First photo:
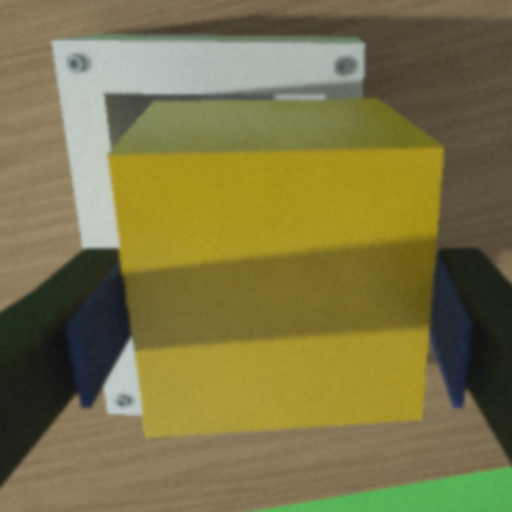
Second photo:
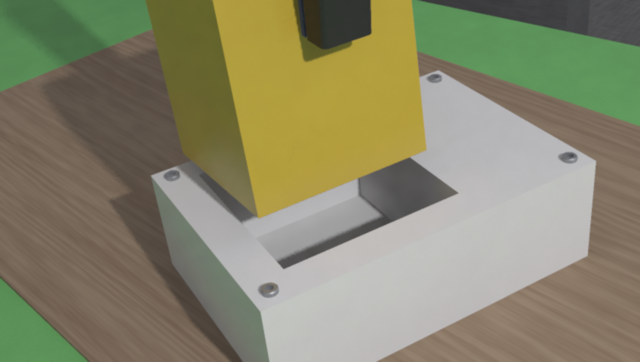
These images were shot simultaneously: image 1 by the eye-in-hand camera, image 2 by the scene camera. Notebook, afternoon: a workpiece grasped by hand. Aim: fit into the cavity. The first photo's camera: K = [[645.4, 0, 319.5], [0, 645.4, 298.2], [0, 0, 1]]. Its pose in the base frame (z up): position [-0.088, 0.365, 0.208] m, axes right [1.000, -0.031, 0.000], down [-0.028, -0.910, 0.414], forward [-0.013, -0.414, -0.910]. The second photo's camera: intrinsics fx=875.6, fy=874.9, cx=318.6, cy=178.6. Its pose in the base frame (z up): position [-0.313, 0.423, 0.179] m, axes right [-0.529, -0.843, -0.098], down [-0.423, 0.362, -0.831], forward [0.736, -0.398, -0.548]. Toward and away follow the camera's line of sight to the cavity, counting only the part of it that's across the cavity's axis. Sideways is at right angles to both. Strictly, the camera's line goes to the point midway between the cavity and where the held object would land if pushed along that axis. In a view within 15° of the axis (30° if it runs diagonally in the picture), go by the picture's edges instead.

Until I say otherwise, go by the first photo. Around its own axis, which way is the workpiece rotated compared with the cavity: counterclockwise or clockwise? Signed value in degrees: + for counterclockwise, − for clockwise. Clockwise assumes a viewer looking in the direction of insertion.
1

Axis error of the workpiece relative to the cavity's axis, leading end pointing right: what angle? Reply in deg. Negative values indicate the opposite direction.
-6
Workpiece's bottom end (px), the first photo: [270, 207]
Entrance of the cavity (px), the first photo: [220, 202]
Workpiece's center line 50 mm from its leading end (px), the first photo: [280, 277]
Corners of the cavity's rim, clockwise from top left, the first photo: [103, 92], [326, 95], [323, 298], [128, 296]
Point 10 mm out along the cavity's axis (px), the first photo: [215, 212]
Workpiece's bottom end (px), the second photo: [299, 152]
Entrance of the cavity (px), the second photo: [323, 183]
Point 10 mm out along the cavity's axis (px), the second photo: [320, 156]
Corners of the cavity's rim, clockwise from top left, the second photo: [198, 174], [354, 116], [459, 193], [283, 269]
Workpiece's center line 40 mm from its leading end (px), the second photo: [278, 31]
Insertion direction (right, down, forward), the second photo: [0.10, 0.83, 0.55]
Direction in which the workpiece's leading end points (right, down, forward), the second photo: [0.15, 0.87, 0.46]
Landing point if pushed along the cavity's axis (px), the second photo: [301, 163]
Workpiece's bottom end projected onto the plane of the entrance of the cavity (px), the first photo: [271, 203]
